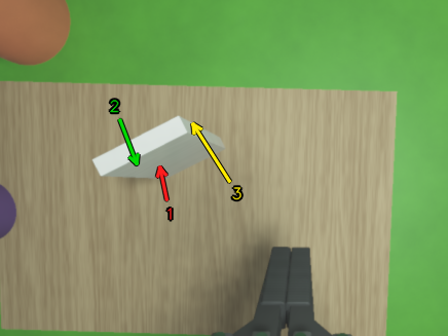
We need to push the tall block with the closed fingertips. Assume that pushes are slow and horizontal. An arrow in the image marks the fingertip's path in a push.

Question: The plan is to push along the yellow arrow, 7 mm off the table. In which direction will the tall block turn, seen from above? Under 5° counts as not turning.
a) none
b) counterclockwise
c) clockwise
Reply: b
